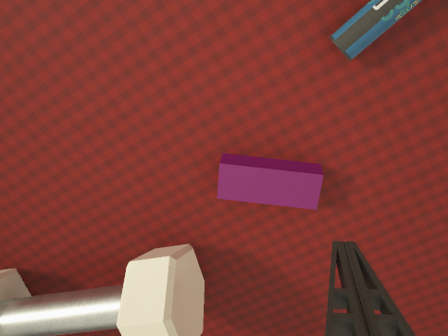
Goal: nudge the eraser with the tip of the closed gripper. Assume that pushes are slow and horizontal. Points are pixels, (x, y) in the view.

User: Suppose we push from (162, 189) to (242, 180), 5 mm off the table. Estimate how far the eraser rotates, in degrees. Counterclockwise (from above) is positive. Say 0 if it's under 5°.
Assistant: 0
